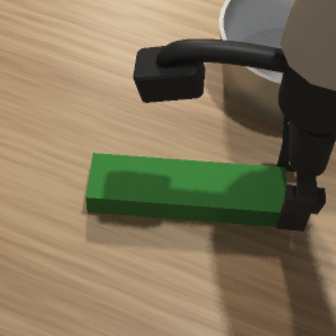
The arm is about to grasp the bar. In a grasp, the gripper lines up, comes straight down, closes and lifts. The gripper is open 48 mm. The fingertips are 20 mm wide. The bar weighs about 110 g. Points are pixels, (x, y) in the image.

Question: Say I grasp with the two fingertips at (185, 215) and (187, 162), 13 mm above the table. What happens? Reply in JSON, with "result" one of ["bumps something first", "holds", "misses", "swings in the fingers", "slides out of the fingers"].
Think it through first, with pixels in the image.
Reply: Way in: clear.
The fingers overlap it by 7 mm from their tips.
Width at the pads: 40 mm
Once gripped, the pads press on it head-on.
Weight: about 110 g
Center of mass: (186, 189), 1 mm horizontally from the middle of where it's gripped
The pads can hold that.
Answer: {"result": "holds"}
